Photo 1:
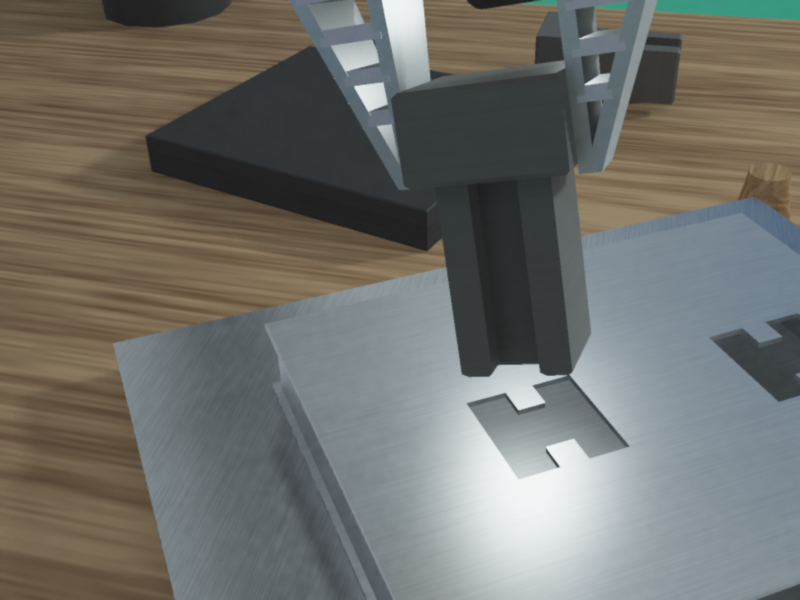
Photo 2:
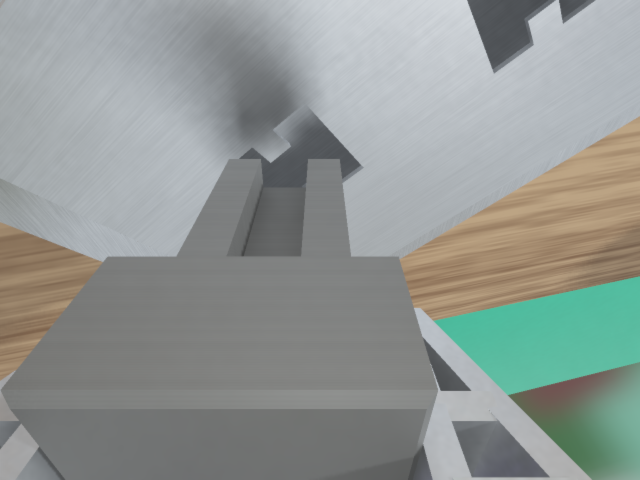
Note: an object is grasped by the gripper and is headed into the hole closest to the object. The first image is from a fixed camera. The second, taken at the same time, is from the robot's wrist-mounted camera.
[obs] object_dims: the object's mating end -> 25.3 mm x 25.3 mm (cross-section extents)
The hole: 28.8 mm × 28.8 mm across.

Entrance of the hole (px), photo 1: (545, 424)
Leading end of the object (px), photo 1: (528, 358)
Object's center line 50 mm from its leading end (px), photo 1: (502, 145)
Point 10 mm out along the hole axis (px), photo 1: (548, 391)
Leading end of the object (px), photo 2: (287, 205)
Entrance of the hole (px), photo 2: (297, 169)
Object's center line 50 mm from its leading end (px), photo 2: (261, 376)
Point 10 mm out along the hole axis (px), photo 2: (303, 192)
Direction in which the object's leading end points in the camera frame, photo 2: [0.00, -0.55, 0.83]
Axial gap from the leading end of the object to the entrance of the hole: 17 mm
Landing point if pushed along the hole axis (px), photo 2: (277, 164)
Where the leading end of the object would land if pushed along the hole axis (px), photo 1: (525, 413)

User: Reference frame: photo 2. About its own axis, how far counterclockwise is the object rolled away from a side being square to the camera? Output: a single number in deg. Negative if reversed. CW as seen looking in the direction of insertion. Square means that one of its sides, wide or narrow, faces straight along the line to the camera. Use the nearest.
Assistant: 10.4

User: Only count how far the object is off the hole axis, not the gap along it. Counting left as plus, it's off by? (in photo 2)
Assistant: 5 mm

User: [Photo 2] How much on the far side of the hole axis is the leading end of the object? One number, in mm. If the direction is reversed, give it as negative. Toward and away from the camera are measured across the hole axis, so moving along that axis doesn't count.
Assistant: -3

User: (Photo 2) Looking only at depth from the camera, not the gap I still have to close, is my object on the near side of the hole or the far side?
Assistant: It's on the near side.

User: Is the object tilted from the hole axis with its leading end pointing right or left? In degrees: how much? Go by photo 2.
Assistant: Right, 9.7 deg

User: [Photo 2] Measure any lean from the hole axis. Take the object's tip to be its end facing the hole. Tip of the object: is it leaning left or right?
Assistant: Right.

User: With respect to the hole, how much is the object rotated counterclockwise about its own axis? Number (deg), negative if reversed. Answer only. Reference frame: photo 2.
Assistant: -38.8

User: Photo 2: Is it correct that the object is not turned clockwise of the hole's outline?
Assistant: No

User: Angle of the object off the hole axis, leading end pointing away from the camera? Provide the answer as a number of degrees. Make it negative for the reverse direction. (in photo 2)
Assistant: 17.3

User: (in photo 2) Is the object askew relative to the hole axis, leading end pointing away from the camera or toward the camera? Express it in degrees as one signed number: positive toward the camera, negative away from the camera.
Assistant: -17.3

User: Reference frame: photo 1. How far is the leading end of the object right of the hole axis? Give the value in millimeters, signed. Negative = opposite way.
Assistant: -5
